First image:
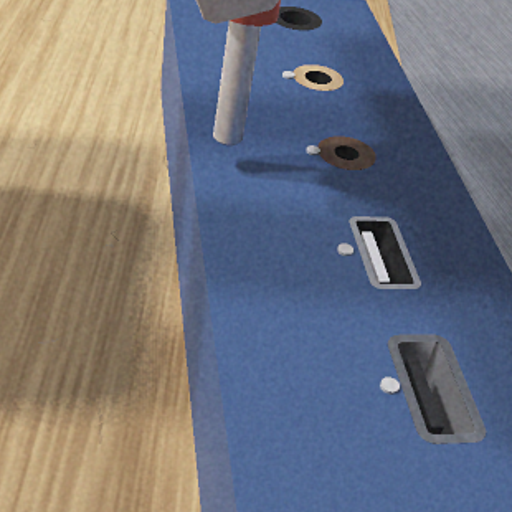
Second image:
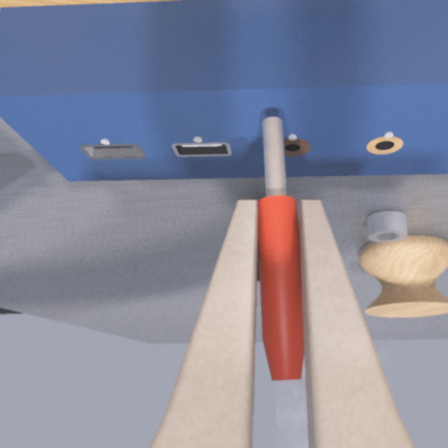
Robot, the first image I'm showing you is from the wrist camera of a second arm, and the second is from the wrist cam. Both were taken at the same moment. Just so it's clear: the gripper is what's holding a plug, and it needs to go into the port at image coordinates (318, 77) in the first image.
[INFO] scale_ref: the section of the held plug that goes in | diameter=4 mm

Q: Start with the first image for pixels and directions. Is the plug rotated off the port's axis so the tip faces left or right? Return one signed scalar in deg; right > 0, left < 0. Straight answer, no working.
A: -1.2

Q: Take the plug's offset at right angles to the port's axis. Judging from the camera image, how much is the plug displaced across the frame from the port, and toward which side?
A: 12 mm toward the left

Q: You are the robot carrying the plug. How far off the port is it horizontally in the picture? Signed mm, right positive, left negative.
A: -12 mm

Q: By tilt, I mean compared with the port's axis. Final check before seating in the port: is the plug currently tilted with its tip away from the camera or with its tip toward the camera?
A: It is tilted with its tip 3.1° toward the camera.

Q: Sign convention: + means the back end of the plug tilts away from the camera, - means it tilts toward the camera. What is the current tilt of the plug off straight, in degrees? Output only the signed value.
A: +3.1

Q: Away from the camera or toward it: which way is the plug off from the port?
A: toward

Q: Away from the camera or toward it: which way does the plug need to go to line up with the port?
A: away
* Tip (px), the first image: (227, 140)
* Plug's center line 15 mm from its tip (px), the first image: (243, 36)
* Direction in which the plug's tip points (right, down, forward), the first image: [-0.17, 0.79, 0.59]
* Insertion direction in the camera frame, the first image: [-0.15, 0.76, 0.63]
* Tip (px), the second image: (272, 119)
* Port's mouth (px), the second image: (384, 145)
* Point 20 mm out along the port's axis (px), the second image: (391, 223)
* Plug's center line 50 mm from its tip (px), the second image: (286, 379)
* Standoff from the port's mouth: 4 mm
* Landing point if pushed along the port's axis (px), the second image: (272, 102)
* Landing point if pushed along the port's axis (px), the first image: (224, 165)
